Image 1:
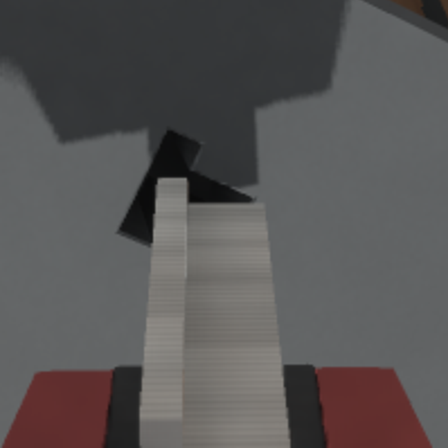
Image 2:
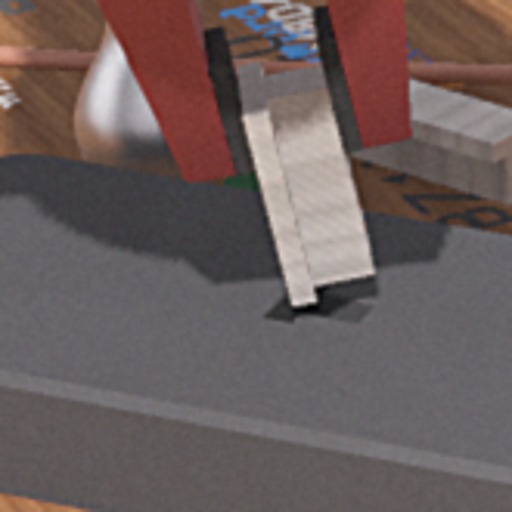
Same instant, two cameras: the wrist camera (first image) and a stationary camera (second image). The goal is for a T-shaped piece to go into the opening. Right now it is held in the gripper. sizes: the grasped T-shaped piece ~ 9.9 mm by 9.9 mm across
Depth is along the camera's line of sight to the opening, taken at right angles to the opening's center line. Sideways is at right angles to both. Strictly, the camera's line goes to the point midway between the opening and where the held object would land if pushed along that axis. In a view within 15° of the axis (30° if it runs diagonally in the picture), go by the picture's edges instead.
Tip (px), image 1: [211, 223]
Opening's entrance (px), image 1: [193, 202]
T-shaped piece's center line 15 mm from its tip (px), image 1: [213, 336]
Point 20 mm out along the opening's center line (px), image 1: [235, 288]
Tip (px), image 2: [330, 270]
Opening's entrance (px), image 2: [323, 304]
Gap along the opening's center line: 4.8 mm
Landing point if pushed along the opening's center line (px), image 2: [332, 306]
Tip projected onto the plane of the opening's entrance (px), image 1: [202, 206]
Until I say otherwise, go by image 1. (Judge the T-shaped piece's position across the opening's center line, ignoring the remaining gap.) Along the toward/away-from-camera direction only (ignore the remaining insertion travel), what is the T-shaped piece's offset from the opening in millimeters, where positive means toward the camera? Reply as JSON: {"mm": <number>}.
{"mm": -0.9}
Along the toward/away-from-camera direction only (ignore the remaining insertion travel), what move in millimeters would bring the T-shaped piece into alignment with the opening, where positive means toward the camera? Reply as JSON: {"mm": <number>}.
{"mm": 0.9}
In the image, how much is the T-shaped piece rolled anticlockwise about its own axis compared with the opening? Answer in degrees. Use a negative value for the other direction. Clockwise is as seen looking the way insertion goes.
29
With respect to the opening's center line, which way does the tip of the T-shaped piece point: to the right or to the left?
Right
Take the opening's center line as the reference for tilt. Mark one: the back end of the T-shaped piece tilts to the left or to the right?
left
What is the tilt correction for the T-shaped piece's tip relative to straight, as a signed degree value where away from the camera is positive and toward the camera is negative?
+9°
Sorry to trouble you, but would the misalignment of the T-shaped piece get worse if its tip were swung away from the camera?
No
